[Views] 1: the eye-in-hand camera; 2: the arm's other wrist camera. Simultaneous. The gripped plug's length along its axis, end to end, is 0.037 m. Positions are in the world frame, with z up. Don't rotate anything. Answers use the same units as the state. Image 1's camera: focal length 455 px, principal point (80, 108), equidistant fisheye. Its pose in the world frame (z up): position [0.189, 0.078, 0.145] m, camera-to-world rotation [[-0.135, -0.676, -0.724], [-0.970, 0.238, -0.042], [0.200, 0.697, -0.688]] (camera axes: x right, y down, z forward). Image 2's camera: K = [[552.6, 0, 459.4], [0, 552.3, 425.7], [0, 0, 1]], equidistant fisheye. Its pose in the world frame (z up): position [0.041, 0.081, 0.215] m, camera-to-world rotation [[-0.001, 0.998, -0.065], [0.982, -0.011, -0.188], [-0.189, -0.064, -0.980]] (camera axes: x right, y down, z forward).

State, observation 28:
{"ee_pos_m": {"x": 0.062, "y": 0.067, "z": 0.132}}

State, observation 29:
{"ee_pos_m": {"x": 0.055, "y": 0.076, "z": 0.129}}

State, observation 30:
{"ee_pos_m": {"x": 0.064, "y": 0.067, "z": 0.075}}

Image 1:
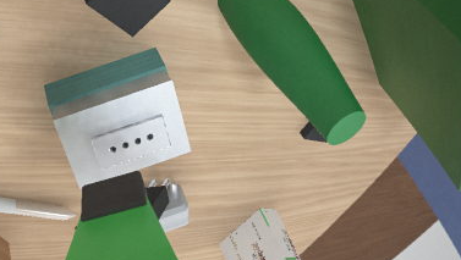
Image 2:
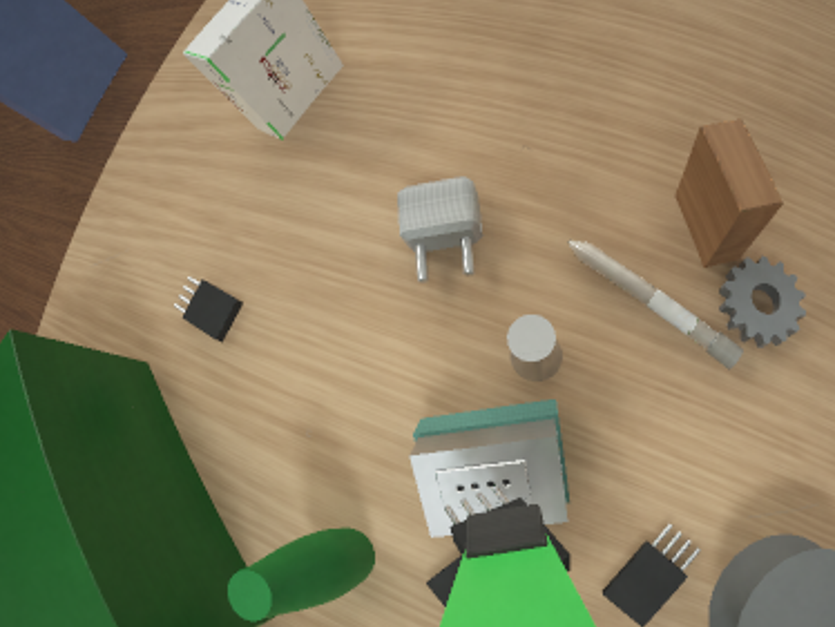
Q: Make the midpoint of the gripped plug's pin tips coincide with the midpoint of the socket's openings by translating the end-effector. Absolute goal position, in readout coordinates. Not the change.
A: {"x": 0.061, "y": 0.067, "z": 0.054}
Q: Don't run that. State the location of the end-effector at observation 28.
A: {"x": 0.062, "y": 0.067, "z": 0.132}
